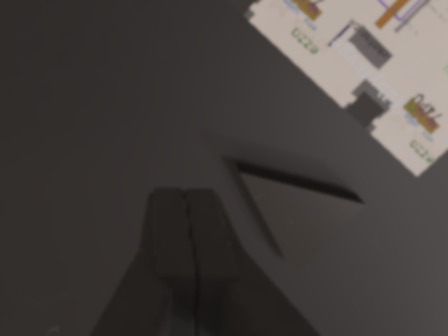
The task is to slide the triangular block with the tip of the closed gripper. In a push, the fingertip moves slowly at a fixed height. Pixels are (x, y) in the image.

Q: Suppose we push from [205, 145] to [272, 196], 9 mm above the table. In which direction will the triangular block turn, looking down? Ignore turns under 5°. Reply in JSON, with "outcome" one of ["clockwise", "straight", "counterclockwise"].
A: {"outcome": "straight"}

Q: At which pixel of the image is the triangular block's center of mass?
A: [296, 212]

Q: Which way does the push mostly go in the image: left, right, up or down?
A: right
